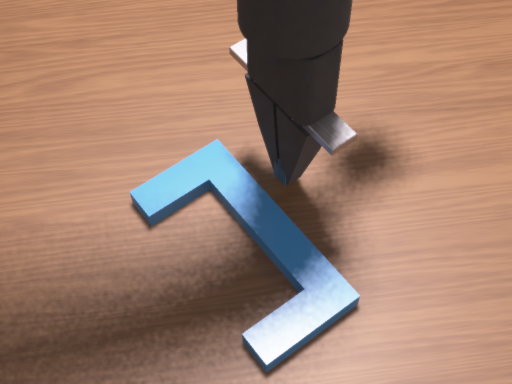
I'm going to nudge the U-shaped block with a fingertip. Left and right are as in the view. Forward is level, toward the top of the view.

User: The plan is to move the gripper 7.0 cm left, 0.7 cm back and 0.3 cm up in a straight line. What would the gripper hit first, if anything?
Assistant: The U-shaped block
